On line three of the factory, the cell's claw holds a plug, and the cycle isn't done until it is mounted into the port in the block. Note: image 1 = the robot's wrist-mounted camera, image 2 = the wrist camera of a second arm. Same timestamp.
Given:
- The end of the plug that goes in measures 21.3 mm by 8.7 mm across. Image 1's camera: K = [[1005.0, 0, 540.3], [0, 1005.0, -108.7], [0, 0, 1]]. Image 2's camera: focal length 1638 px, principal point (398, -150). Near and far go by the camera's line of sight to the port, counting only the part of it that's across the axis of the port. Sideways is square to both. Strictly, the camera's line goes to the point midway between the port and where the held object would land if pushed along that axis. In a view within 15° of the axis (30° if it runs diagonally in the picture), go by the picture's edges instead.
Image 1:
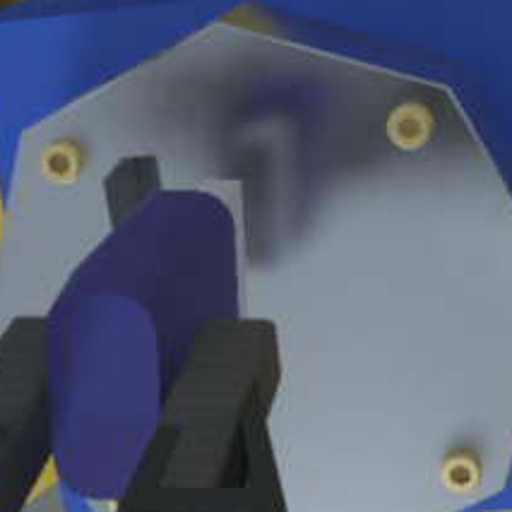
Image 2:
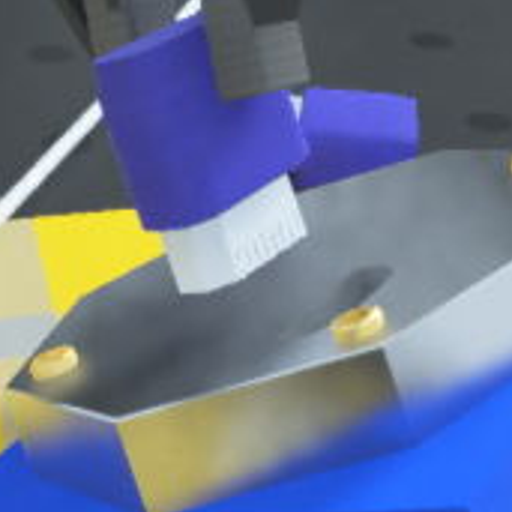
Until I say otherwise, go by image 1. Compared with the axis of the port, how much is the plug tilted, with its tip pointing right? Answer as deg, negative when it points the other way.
0
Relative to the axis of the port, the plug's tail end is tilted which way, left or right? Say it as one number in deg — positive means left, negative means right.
0
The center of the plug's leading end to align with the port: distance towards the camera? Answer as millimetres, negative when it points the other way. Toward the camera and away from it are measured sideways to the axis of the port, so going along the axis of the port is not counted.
-9.2
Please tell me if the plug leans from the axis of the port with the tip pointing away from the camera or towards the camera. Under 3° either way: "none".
none
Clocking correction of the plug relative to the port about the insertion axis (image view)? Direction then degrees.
CCW 7 deg
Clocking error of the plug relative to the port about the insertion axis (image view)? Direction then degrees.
CW 7 deg
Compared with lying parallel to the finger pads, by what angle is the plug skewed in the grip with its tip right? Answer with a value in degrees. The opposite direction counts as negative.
+1
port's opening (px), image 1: (139, 224)
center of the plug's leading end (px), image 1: (215, 248)
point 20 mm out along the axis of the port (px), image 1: (73, 294)
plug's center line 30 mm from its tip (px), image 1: (120, 375)
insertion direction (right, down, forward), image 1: [0.04, -0.14, 0.99]
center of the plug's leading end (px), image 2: (252, 259)
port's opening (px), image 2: (343, 298)
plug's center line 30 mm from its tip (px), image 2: (183, 58)
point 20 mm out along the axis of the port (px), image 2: (296, 160)
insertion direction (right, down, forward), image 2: [0.32, 0.95, 0.06]
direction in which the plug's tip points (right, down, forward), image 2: [0.32, 0.95, 0.06]
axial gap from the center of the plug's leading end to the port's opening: 6.8 mm
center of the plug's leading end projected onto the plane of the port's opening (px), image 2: (268, 304)
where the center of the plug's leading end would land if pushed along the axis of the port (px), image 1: (231, 226)
